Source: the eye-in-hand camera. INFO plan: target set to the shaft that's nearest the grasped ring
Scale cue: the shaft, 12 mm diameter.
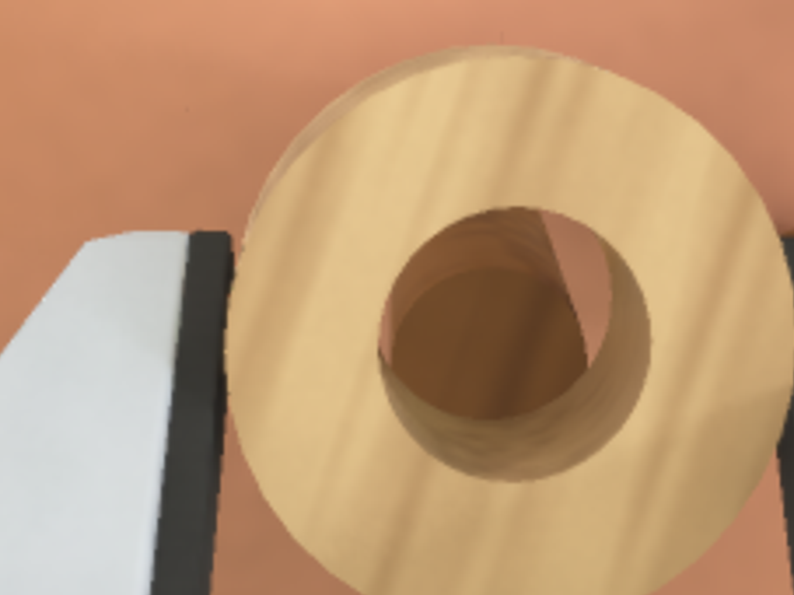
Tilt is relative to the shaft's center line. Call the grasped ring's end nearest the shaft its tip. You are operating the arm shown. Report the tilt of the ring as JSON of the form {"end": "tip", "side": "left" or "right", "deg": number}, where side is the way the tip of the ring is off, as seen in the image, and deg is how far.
{"end": "tip", "side": "left", "deg": 3}
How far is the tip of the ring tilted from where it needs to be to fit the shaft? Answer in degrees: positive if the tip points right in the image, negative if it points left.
-3°
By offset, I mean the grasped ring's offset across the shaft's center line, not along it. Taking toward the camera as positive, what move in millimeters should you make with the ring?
-4.5 mm
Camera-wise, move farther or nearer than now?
Farther
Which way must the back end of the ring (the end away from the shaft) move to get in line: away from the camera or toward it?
Away from the camera
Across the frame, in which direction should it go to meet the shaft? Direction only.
left
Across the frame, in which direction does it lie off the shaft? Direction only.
right
